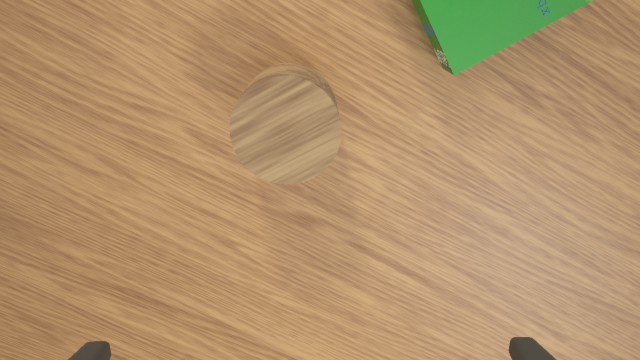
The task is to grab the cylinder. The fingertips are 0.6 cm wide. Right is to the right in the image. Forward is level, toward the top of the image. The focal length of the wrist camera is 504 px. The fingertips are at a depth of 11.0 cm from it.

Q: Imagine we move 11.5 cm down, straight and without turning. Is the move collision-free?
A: Yes

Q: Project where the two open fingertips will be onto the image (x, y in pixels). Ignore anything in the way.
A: [209, 170] and [410, 169]

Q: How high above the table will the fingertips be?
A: 8.6 cm
